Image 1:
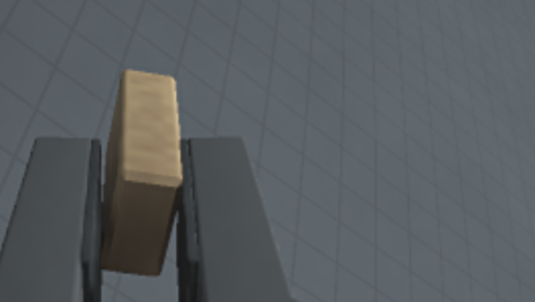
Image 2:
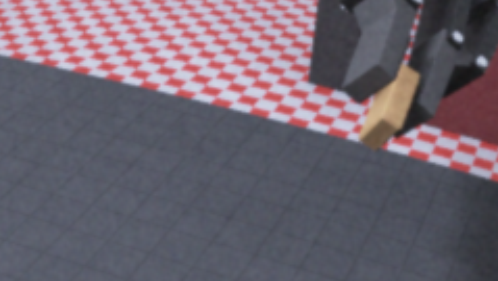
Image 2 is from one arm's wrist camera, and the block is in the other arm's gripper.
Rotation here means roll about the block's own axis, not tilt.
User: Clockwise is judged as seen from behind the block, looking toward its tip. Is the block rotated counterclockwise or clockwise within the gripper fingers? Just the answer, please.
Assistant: Clockwise

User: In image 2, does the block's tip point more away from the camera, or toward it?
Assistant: Toward

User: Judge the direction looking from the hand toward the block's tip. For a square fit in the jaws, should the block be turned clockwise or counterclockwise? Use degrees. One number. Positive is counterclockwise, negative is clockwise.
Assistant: 10
